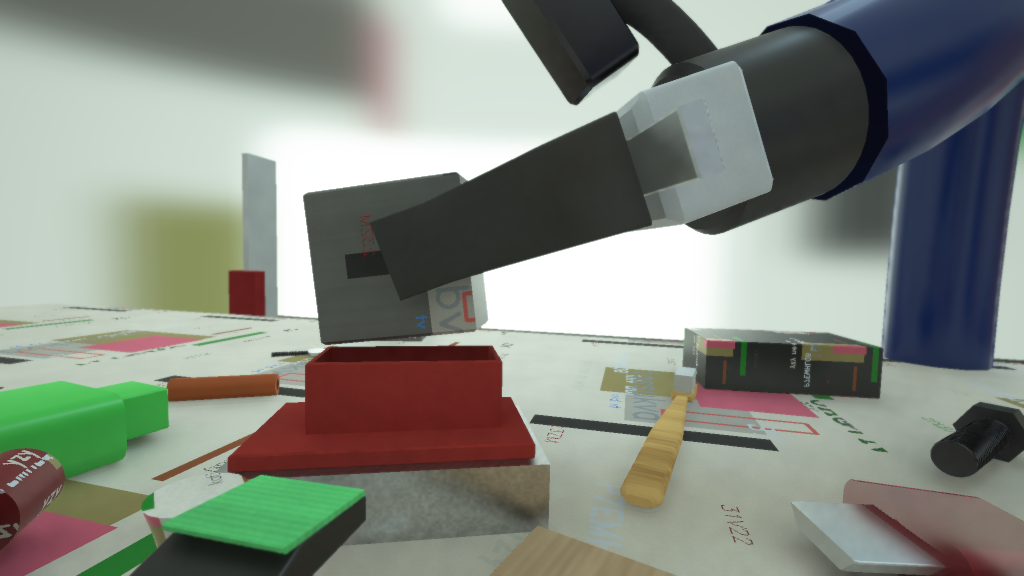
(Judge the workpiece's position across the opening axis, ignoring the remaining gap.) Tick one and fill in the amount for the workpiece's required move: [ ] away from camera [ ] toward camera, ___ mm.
Toward camera, 6.3 mm
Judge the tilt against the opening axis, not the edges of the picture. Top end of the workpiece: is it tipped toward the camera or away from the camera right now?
away
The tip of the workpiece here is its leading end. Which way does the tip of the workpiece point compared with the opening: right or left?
Right
